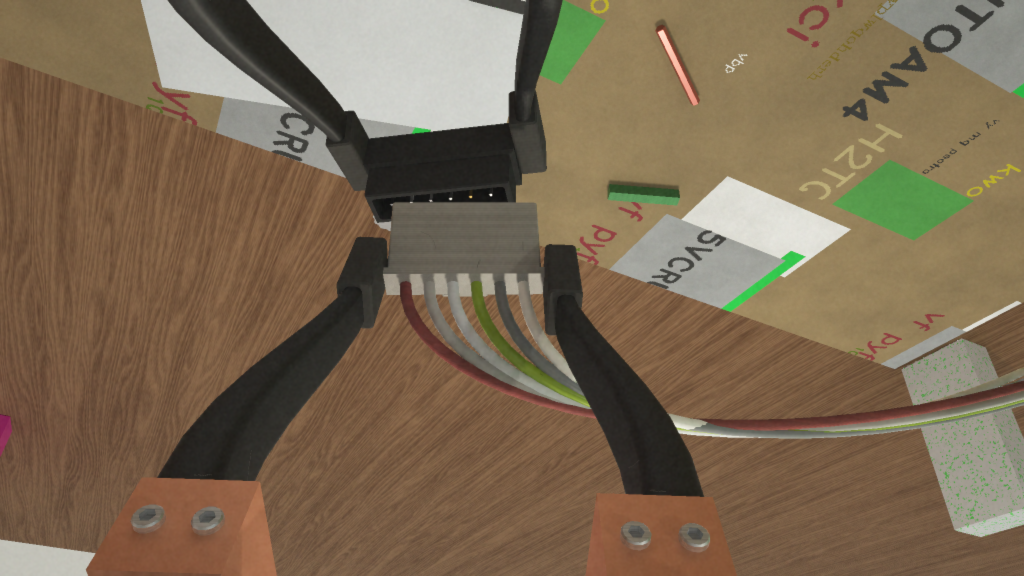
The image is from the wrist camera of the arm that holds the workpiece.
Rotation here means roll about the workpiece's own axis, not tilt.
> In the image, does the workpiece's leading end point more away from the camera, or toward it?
Away
